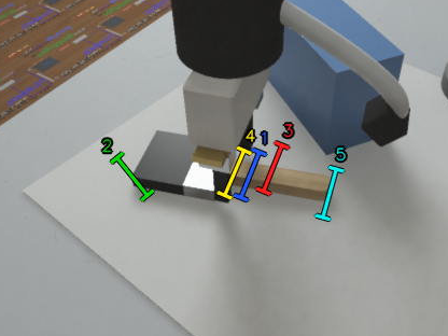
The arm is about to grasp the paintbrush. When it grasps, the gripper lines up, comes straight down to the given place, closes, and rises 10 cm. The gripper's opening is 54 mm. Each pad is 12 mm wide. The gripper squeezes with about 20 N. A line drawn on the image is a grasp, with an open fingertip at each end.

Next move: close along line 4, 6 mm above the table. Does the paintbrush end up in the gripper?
Yes.
